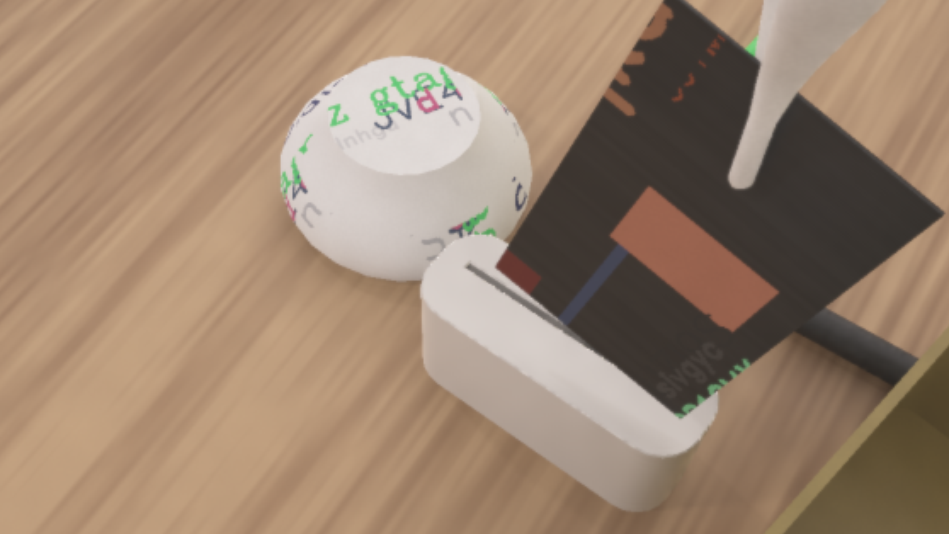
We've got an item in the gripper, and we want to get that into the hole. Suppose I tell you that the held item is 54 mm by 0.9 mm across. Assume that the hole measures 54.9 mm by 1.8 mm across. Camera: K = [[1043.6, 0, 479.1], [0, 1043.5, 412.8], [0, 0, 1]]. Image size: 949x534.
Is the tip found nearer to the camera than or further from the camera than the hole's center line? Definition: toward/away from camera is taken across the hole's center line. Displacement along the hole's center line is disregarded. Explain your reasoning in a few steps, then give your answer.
Tip at [588, 342], hole at [558, 323]
Gap along the axis ≈ 13.7 mm
Pushed straight in, it lands at [580, 370]
Its miss has a component of 41.1 px nearer to the camera
Scale that way ≈ 3.63 px/mm
Offset = 41.1 / 3.63 = 11.3 mm
So: Nearer
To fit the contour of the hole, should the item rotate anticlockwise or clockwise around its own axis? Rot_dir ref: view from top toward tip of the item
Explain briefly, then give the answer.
Across its tip, its midline runs from [500, 270] to [676, 414]
Matched to the hole, that would run from [501, 268] to [674, 416]
So it's rolled about 2° anticlockwise
So: Clockwise
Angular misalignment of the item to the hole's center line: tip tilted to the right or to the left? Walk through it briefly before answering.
Tip at [588, 342]
50 mm back along its center line: [694, 225]
If it were straight, that would be at [624, 206]
The difference has a component of 73.5 px to the right
At about 5.52 px/mm, that's 73.5 / 5.52 = 13.3 mm
Its top leans asin(13.3 / 50) = 15° that way, so its tip points to the left
So: Left
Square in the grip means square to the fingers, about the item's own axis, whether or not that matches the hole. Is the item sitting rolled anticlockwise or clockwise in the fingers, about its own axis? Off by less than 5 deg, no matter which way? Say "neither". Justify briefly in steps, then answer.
Across its tip, its midline runs from [500, 270] to [676, 414]
Square in the fingers, that would run from [480, 312] to [690, 370]
So it's rolled about 28° clockwise
So: Clockwise
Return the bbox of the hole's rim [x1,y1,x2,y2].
[467, 263, 653, 387]
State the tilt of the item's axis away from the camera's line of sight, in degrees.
35
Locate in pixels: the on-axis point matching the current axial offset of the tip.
[564, 293]
